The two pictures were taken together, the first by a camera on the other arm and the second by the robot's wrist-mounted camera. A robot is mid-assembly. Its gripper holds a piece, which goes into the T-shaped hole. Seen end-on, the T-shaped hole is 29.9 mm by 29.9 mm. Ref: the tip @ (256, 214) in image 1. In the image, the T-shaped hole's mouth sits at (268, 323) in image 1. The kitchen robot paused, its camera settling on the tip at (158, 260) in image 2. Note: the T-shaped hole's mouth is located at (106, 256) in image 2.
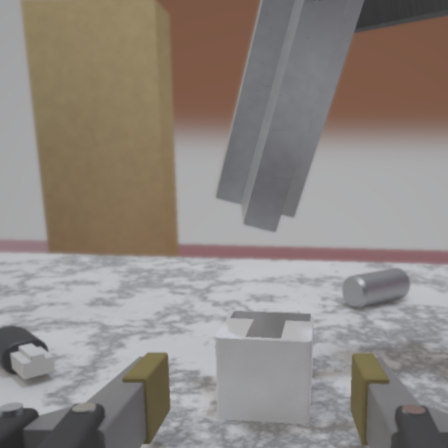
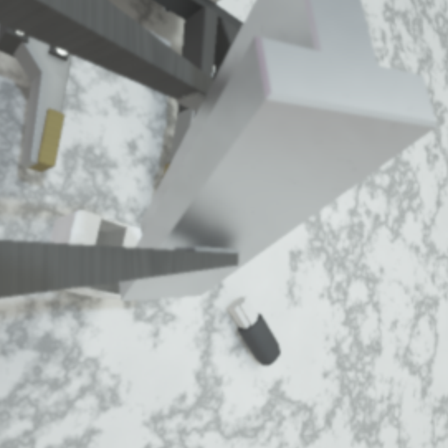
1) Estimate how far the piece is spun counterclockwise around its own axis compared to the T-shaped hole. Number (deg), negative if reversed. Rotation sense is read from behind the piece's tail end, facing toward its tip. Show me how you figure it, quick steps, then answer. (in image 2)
Across its tip, its midline runs from (118, 261) to (194, 259)
Matched to the T-shaped hole, that would run from (119, 252) to (194, 267)
So it's rolled about 14° counterclockwise
Answer: 14
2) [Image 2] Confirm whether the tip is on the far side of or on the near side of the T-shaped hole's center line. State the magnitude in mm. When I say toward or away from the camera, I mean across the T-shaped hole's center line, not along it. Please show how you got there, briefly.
Image 2: tip at (158, 260), T-shaped hole at (106, 256)
Image 1: tip at (256, 214), T-shaped hole at (268, 323)
Let g be the gap along the axis, d the offset away from image 2's camera, and s the offset downward in image 2
s ≈ 4.0 mm
In image 2 it looks 17.3 mm out along the axis: 0.37 g + 0.93 d - 0.03 s = 17.3
In image 1 it looks 37.6 mm out along the axis: 0.95 g - 0.08 d + 0.3 s = 37.6
Solving: g = 38.6 mm, d = 3.4 mm
Answer: 3.4 mm to the far side
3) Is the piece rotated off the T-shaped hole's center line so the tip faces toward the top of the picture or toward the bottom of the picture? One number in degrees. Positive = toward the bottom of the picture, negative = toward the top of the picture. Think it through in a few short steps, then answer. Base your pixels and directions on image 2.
Tip at (158, 260)
50 mm back along its center line: (200, 205)
If it were straight, that would be at (243, 251)
The difference has a component of 50.7 px toward the top of the picture
At about 3.68 px/mm, that's 50.7 / 3.68 = 13.8 mm
Its tail end leans asin(13.8 / 50) = 16° that way, so its tip points toward the bottom of the picture
Answer: 16
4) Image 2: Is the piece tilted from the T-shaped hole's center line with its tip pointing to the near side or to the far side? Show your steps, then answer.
Tip at (158, 260)
50 mm back along its center line: (200, 205)
If it were straight, that would be at (243, 251)
The difference has a component of 29.9 px to the near side
At about 2.96 px/mm, that's 29.9 / 2.96 = 10.1 mm
Its tail end leans asin(10.1 / 50) = 12° that way, so its tip points to the far side
Answer: far side
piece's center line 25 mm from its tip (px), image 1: (276, 142)
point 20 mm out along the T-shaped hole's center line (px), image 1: (268, 269)
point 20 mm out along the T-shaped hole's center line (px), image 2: (126, 253)
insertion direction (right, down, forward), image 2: [-0.65, 0.03, 0.76]
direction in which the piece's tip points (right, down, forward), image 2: [-0.43, 0.28, 0.86]
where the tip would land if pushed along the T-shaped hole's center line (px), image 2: (115, 264)
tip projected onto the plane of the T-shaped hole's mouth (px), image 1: (256, 321)
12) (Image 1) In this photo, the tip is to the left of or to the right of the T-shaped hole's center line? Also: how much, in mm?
4.4 mm left
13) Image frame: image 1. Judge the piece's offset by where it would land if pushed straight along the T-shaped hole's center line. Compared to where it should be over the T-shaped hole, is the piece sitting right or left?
left
